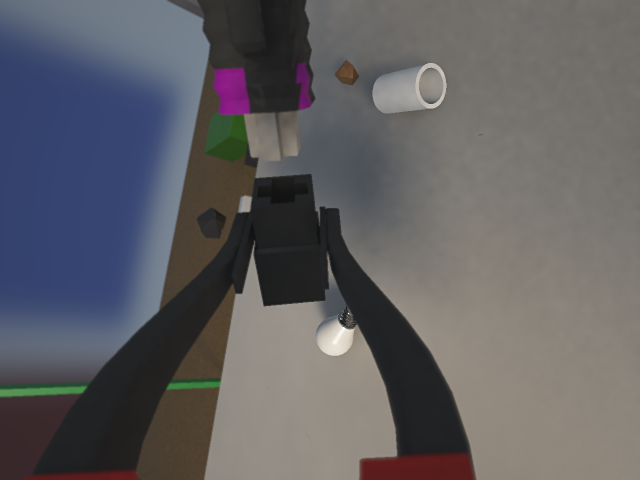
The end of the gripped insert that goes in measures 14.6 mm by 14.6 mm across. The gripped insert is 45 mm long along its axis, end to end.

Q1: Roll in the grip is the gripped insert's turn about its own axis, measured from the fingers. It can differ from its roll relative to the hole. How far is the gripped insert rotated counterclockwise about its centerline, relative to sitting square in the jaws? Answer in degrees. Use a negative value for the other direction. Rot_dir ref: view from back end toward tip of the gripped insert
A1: -9

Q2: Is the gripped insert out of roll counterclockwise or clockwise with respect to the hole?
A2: Clockwise

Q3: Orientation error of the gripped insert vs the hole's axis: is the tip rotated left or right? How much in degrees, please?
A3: 0°

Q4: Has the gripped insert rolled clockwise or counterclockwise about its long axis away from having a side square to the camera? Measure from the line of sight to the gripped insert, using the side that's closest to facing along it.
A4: Clockwise

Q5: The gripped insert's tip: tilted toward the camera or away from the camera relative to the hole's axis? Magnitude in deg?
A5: Toward, 8°

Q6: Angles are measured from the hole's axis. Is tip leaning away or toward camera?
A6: toward
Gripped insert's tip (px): [276, 154]
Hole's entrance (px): [282, 189]
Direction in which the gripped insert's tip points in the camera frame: [0.06, 0.88, 0.47]
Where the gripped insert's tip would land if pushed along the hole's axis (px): [280, 190]
